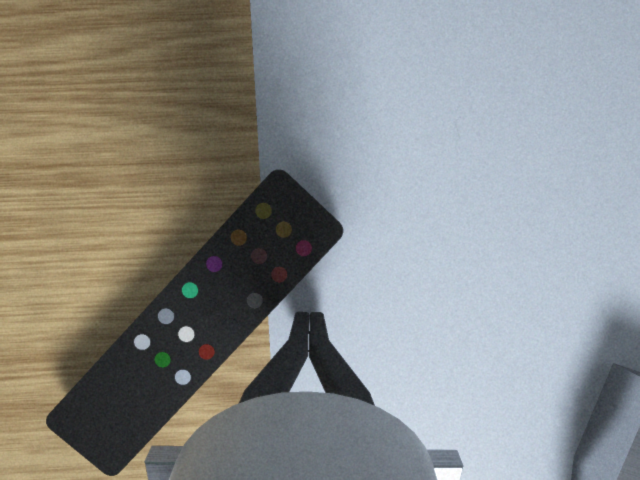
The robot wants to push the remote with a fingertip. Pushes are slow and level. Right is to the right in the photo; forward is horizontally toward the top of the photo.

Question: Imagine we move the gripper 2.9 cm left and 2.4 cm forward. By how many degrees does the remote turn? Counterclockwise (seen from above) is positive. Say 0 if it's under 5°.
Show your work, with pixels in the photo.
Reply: The push goes from [309, 322] to [248, 272].
In the photo, it goes mostly left.
The center of mass is at [198, 321].
The push's line passes above the center of mass.
Pushing left, above the center of mass, turns it counterclockwise.
Answer: 17
